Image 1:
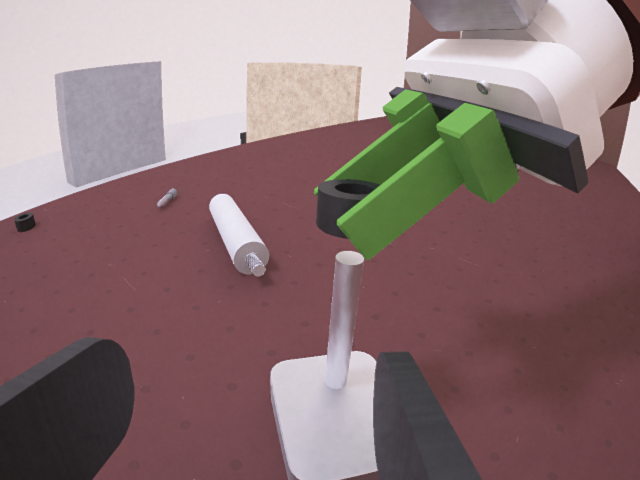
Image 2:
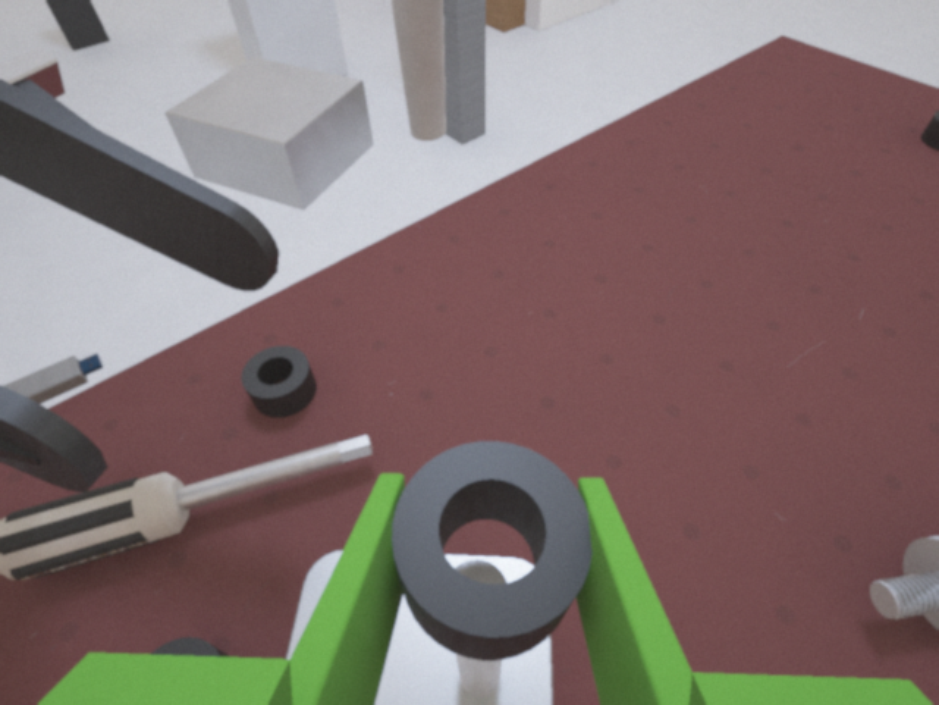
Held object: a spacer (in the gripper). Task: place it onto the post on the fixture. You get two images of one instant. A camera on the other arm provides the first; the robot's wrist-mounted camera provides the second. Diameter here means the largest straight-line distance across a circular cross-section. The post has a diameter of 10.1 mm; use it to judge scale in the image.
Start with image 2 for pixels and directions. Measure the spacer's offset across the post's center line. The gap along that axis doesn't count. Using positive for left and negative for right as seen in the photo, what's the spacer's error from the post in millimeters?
-1.7 mm

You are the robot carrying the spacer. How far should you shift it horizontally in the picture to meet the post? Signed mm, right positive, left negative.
-1.7 mm

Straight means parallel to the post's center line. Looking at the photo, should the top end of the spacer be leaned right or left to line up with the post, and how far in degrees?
Left, 3°

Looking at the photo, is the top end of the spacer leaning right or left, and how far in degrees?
Right, 3°

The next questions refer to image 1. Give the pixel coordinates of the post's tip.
[349, 257]

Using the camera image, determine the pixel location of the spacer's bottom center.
[351, 225]

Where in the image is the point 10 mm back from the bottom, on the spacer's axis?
[353, 197]

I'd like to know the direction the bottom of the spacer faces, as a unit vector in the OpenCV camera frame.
[-0.05, 0.91, 0.41]

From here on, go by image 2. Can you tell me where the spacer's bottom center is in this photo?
[487, 564]

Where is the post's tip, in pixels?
[476, 591]

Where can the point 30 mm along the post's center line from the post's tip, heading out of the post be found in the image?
[472, 510]

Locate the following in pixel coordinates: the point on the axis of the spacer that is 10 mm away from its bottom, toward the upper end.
[491, 538]

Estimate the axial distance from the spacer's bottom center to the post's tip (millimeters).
11.8 mm

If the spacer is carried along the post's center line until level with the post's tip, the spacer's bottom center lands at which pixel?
[487, 591]

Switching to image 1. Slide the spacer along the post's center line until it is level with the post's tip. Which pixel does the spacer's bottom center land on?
[348, 255]
